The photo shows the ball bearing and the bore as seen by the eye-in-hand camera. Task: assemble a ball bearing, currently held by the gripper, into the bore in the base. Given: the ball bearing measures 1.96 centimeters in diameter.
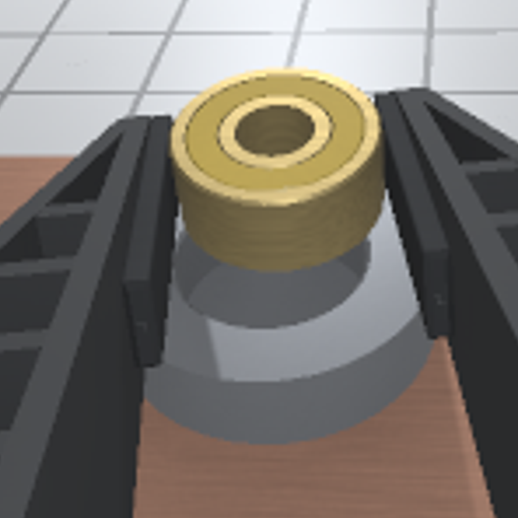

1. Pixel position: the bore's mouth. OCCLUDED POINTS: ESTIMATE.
[269, 254]

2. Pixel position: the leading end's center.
[282, 198]

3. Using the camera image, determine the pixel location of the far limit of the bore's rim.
[263, 192]

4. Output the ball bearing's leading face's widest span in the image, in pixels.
204 px

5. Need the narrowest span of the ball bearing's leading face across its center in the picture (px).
137 px

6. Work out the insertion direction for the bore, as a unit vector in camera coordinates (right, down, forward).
[0.08, 0.74, 0.67]

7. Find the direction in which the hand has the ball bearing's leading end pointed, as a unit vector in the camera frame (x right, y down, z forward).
[0.08, 0.72, 0.69]

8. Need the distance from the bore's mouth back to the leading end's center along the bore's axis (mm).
10.3 mm

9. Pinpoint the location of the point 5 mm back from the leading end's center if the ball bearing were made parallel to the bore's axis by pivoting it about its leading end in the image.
[277, 157]

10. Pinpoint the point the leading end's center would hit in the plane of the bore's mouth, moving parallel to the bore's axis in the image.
[290, 274]

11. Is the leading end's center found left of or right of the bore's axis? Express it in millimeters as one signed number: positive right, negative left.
1.9

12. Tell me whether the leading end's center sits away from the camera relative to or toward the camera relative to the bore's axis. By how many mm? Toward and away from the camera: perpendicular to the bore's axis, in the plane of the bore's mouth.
toward, 3.3 mm

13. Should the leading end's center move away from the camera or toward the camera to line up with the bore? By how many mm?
away, 3.3 mm

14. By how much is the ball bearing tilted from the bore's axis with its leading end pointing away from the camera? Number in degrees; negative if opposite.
1

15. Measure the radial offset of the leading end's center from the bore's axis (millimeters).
3.8 mm
